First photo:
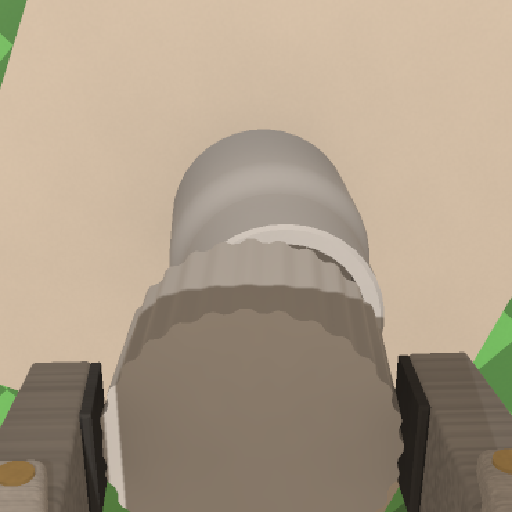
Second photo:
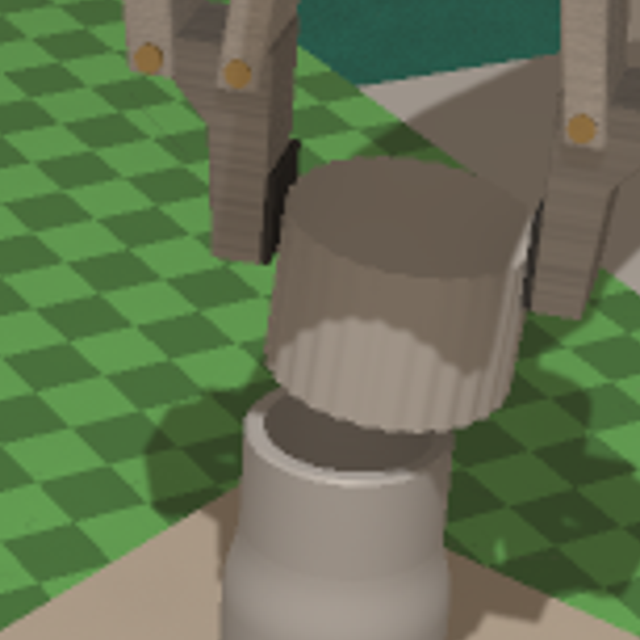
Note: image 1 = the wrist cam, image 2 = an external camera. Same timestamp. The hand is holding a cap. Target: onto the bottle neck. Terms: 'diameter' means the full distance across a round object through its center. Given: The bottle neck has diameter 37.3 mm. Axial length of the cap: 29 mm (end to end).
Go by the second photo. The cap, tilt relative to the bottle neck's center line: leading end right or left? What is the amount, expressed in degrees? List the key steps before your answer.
Leading end at (387, 366)
20 mm back along its center line: (405, 262)
If it were straight, that would be at (396, 260)
The difference has a component of 8.8 px right
At about 5.89 px/mm, that's 8.8 / 5.89 = 1.5 mm
Its back end leans asin(1.5 / 20) = 4° that way, so its leading end points left
Final answer: 4 deg left
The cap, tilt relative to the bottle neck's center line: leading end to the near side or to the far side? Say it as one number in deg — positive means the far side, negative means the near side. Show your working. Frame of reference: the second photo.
If it were straight, the cap would be seen about 61° from end-on
It's seen about 61° from end-on
Its back end leans 61 - 61 = 0°
Final answer: 0
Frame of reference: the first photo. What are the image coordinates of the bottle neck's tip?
(281, 325)
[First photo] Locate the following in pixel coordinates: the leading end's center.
(254, 361)
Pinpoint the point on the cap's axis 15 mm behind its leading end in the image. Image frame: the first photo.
(252, 403)
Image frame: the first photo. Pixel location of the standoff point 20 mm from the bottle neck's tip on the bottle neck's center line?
(291, 374)
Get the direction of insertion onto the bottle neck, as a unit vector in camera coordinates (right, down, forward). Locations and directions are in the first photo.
[-0.01, -0.46, 0.89]
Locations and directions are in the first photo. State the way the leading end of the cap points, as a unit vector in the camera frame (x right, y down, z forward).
[0.07, -0.46, 0.88]
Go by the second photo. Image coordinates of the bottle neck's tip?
(349, 427)
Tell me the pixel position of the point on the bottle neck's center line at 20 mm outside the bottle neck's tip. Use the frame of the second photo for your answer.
(357, 324)
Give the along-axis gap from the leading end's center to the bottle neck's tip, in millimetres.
12.6
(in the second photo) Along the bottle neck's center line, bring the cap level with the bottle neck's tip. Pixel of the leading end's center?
(381, 429)
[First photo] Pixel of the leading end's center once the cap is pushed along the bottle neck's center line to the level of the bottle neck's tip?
(250, 331)
